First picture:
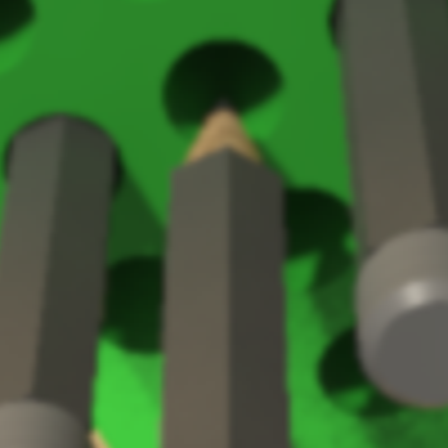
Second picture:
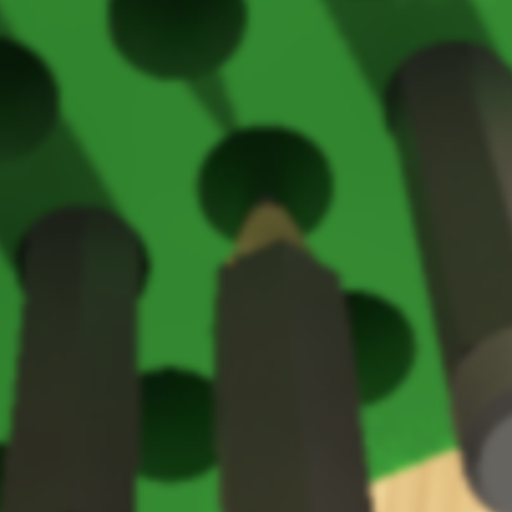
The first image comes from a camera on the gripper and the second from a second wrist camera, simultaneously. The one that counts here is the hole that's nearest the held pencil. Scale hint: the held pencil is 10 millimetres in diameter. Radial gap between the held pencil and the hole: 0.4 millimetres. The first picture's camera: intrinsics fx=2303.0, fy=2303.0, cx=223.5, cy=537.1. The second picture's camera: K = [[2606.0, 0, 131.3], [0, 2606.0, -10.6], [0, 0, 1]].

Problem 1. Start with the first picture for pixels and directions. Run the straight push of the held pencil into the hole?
Yes. It's lined up and straight, so push it straight in.
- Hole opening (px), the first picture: (223, 95)
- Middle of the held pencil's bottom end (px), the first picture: (224, 106)
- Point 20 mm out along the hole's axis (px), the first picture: (223, 211)
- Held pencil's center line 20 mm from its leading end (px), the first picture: (224, 224)
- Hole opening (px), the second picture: (265, 187)
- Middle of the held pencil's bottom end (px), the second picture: (266, 200)
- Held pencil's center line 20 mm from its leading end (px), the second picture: (278, 326)
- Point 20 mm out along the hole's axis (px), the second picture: (276, 310)
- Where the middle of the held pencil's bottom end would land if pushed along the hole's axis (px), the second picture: (265, 187)
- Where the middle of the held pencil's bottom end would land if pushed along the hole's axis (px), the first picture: (224, 94)
